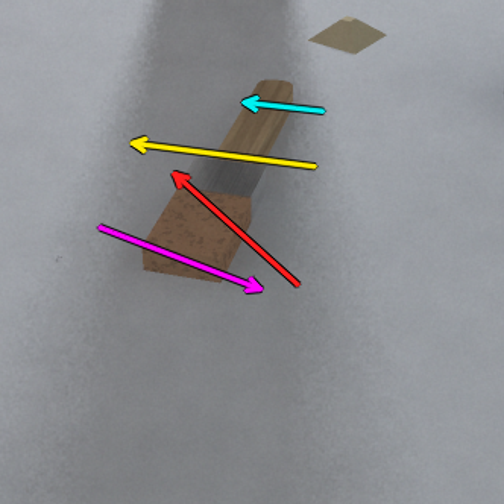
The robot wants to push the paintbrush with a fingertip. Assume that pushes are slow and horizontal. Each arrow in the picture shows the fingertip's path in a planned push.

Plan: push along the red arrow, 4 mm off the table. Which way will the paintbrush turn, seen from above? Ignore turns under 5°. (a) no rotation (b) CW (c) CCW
b
